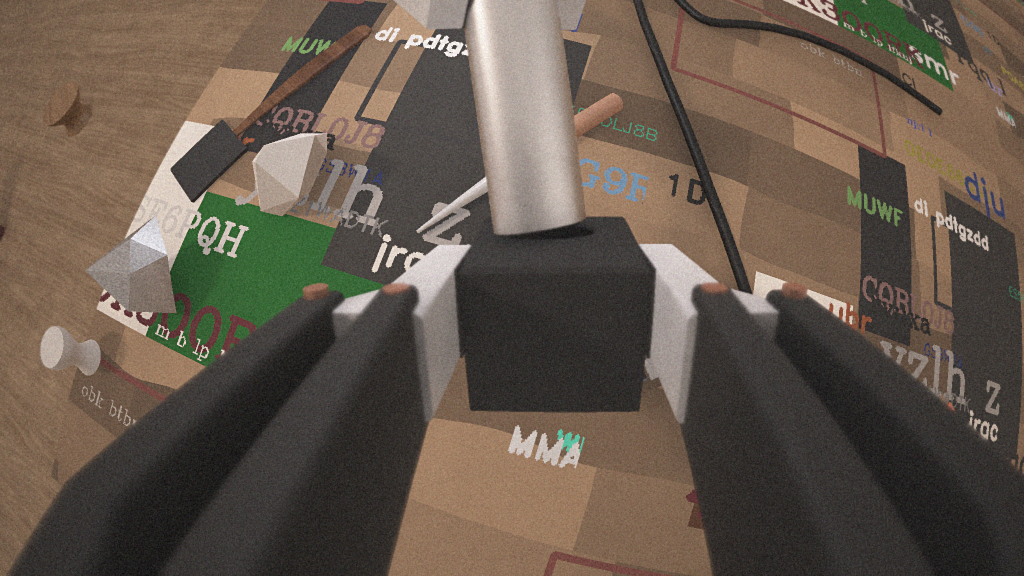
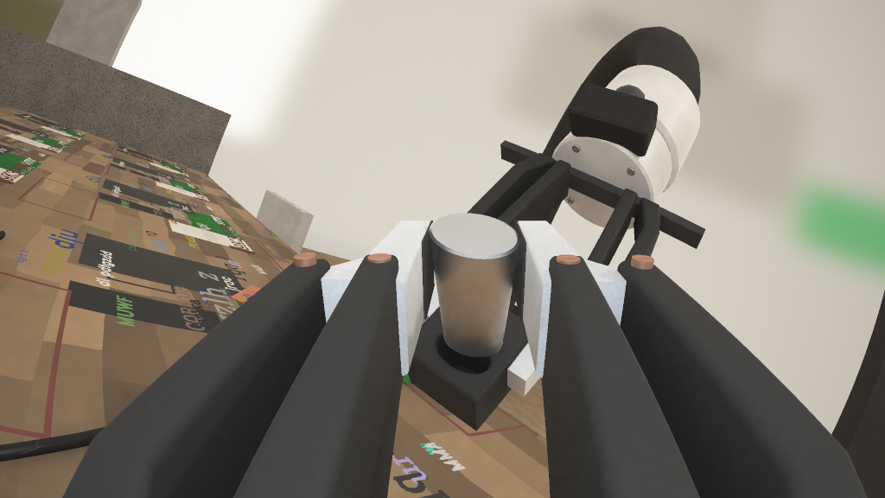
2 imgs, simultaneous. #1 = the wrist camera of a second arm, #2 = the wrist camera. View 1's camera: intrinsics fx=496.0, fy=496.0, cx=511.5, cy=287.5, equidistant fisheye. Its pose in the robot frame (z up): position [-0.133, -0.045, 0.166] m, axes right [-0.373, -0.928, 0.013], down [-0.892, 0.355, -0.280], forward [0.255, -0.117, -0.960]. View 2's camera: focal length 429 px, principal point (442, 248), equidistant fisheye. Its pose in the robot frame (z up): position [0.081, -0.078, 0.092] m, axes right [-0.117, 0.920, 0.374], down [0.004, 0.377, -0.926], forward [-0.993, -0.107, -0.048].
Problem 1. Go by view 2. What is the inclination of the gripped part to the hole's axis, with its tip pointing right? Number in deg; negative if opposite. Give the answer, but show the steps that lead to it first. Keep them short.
Tip at (472, 340)
50 mm back along its center line: (473, 279)
If it were straight, that would be at (469, 260)
The difference has a component of 2.7 px right
At about 3.21 px/mm, that's 2.7 / 3.21 = 0.8 mm
Its rear end leans asin(0.8 / 50) = 1° that way, so its tip points left
=> -1
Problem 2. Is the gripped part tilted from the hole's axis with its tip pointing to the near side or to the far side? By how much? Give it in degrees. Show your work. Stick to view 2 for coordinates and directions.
Tip at (472, 340)
50 mm back along its center line: (473, 279)
If it were straight, that would be at (469, 260)
The difference has a component of 18.1 px to the near side
At about 2.47 px/mm, that's 18.1 / 2.47 = 7.3 mm
Its rear end leans asin(7.3 / 50) = 8° that way, so its tip points to the far side
=> far side, 8 degrees
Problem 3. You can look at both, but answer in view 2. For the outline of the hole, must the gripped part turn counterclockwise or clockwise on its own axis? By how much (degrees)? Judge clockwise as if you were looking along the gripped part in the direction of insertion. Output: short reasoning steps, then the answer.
Across its tip, its midline runs from (446, 335) to (499, 345)
Matched to the hole, that would run from (451, 325) to (494, 356)
So it's rolled about 26° counterclockwise
=> clockwise, 26 degrees
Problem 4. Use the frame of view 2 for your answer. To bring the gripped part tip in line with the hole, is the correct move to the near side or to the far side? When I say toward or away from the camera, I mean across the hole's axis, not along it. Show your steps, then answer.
View 2: tip at (472, 340), hole at (462, 351)
View 1: tip at (541, 227), hole at (545, 229)
Let g be the gap along the axis, d the offset away from view 2's camera, and s the offset to the right in view 2
s ≈ 4.3 mm
In view 2 it looks 4.1 mm out along the axis: 0.48 g + 0.87 d - 0.02 s = 4.1
In view 1 it looks 0.5 mm out along the axis: 0.96 g - 0.21 d - 0.18 s = 0.5
Solving: g = 2.1 mm, d = 3.6 mm
=> near side
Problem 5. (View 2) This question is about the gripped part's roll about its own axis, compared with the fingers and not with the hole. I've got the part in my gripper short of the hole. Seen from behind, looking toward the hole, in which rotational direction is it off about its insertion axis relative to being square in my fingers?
Clockwise
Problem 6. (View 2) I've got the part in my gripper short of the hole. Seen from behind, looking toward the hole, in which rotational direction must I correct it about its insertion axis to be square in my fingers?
Counter-clockwise
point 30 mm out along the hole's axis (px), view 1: (543, 112)
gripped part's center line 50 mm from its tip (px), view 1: (513, 26)
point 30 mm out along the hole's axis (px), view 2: (459, 310)
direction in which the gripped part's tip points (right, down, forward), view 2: [0.06, 0.56, 0.83]
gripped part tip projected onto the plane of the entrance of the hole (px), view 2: (473, 343)
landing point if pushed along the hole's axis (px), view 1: (541, 235)
